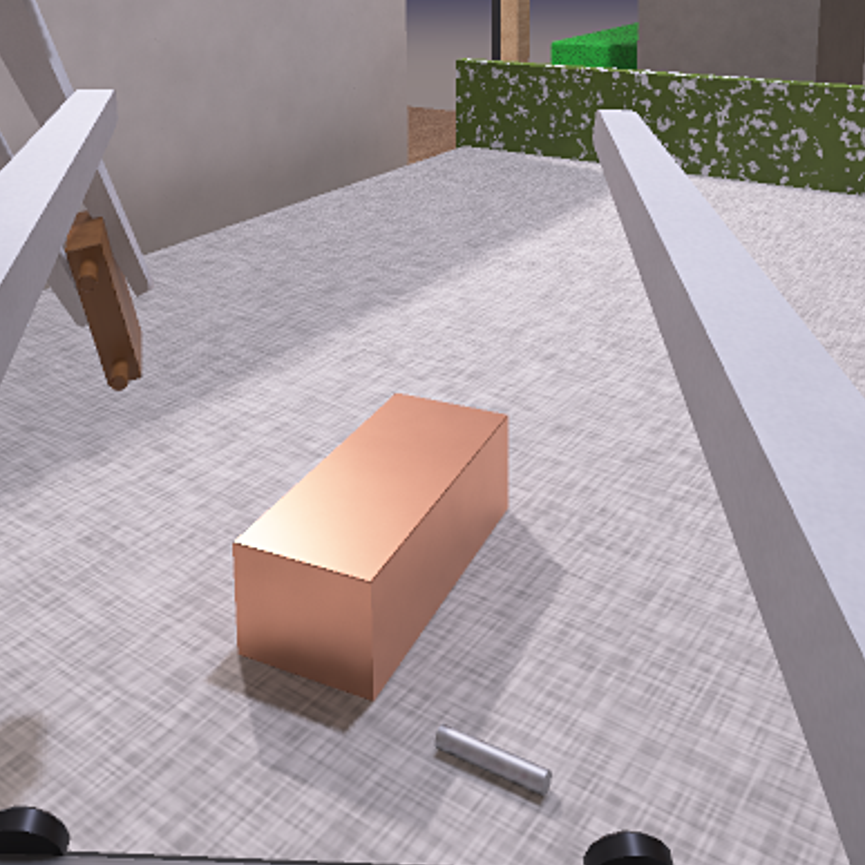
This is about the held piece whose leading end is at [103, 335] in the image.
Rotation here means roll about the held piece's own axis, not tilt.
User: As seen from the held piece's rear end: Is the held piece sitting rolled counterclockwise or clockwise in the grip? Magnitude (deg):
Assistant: counterclockwise, 17 deg

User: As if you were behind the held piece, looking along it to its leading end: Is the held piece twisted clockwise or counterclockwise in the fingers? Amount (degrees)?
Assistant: counterclockwise, 17 deg

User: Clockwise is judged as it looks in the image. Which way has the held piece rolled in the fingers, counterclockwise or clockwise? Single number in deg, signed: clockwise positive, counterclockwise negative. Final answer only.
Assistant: 17

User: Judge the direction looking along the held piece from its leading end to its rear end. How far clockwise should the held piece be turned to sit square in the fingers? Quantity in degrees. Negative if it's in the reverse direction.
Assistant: -17
